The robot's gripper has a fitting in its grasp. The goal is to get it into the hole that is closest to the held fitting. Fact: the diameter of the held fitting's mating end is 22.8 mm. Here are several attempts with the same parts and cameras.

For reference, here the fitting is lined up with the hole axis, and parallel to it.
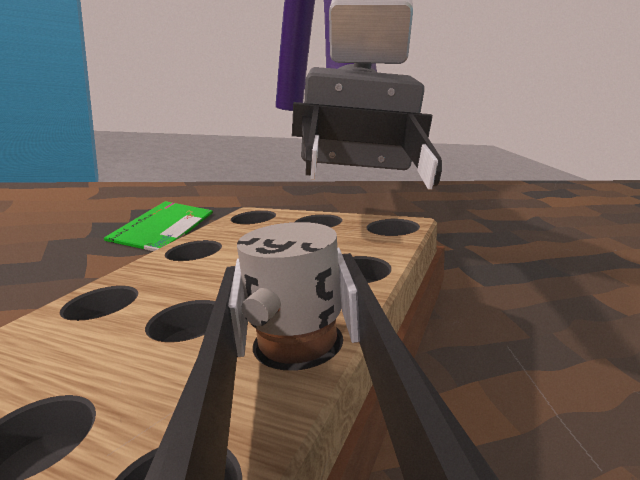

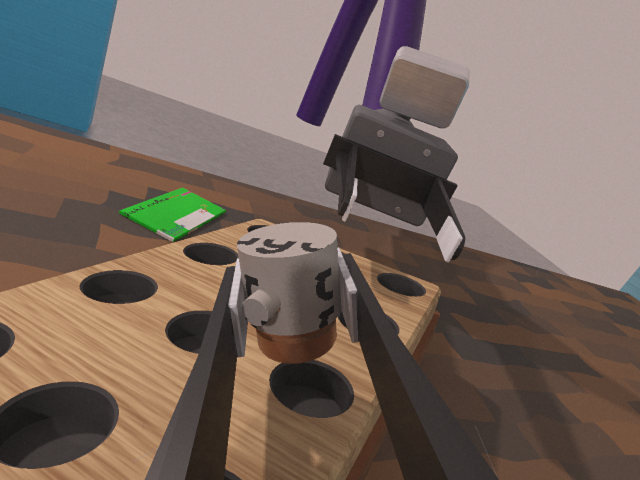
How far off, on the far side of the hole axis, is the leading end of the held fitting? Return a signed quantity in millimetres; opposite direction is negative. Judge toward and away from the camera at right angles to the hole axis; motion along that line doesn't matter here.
-2
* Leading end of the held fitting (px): [297, 340]

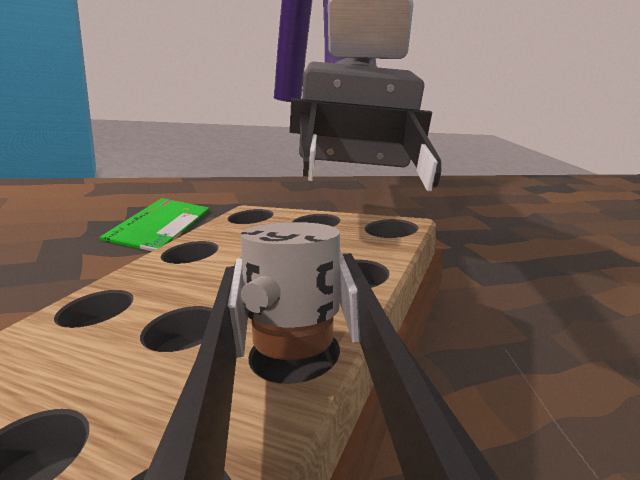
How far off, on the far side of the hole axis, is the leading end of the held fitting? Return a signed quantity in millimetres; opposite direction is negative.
0
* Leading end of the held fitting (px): [293, 340]

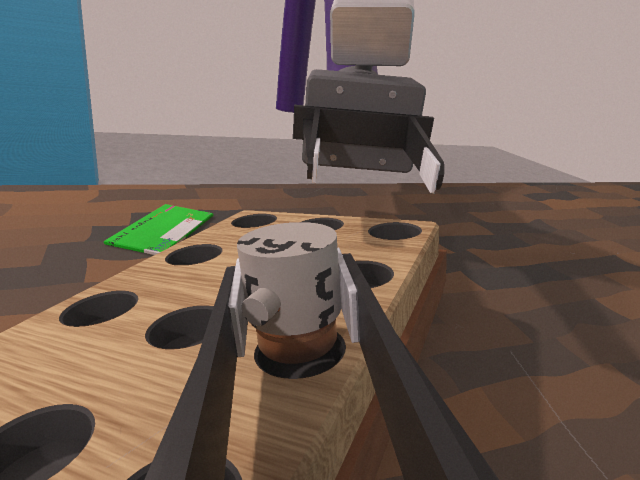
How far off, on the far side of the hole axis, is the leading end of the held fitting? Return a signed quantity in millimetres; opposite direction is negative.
2
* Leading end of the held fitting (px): [297, 340]

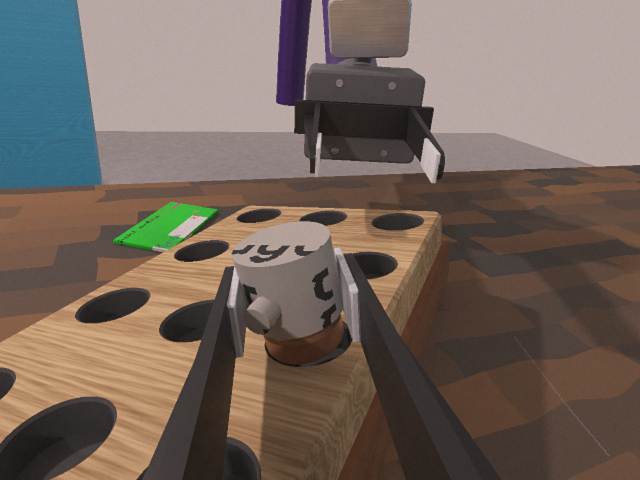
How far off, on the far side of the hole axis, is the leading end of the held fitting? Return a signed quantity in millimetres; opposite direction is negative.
-2
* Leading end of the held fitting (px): [306, 338]

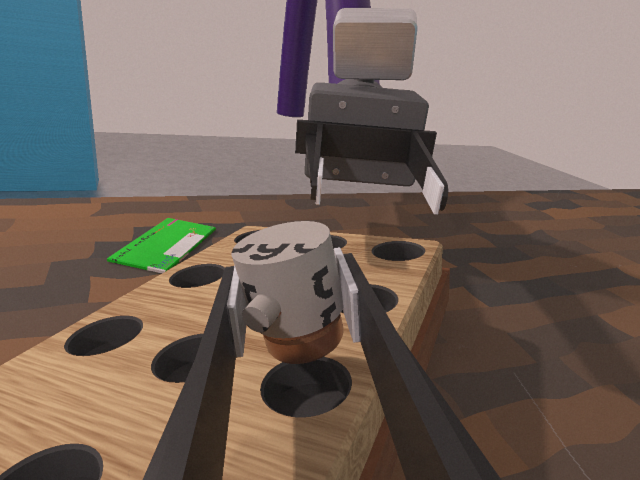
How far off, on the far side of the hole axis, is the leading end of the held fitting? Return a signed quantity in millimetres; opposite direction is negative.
6
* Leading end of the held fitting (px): [305, 338]

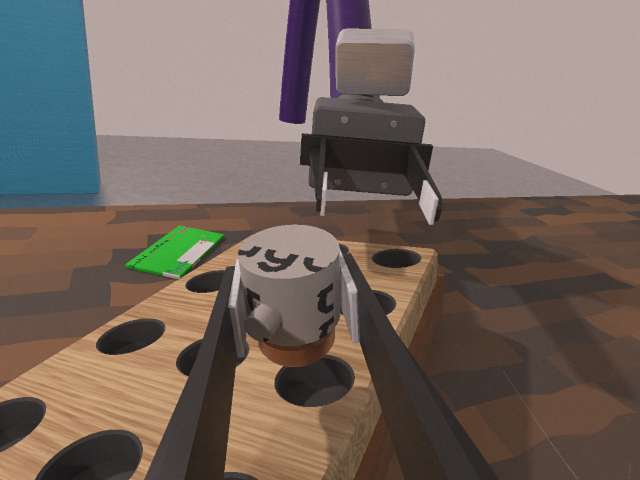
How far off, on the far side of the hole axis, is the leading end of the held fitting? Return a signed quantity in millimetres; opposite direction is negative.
-6
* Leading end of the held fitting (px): [296, 339]

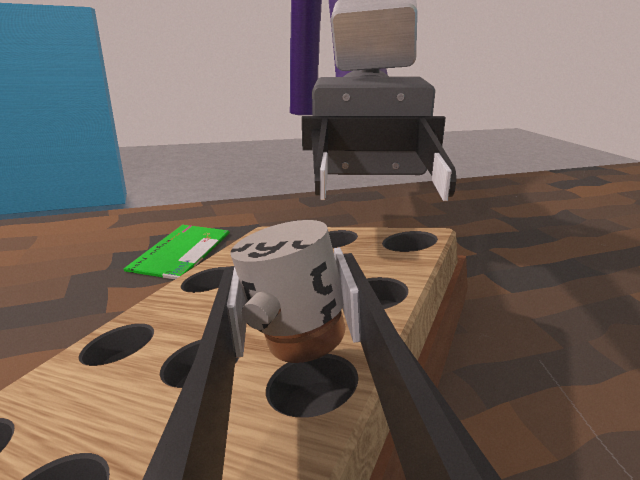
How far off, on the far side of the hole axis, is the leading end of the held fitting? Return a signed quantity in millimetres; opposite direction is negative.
7
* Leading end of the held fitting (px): [307, 338]
